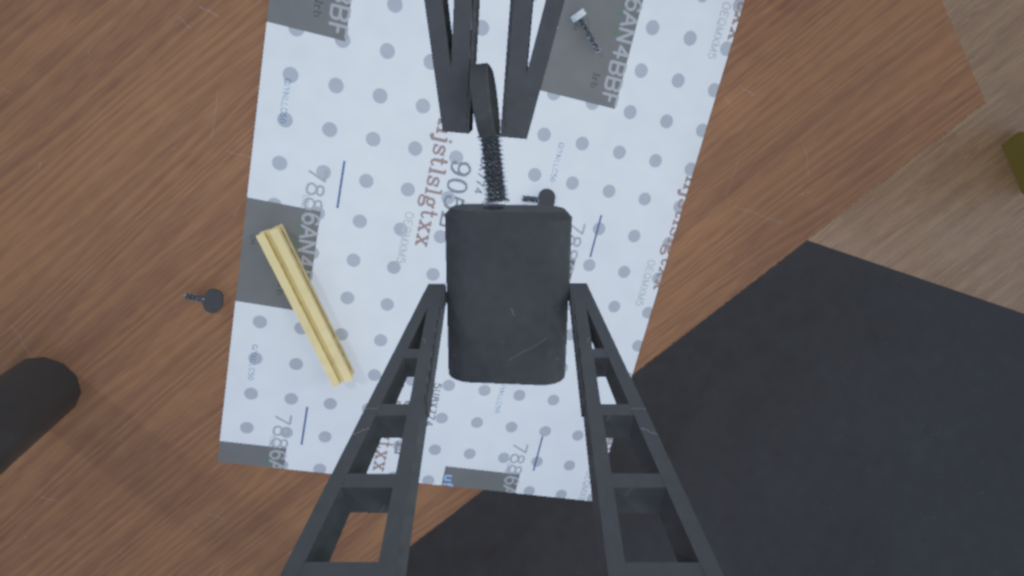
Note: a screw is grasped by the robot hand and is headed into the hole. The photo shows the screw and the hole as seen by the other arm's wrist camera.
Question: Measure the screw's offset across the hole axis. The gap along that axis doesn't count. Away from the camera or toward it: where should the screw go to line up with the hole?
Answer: Away from it
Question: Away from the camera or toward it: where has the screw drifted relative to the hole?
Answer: Toward it
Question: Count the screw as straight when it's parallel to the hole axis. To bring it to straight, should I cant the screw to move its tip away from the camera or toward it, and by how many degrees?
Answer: Tip away from the camera, 6°
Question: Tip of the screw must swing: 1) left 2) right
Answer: 1
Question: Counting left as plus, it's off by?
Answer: -0.8 mm
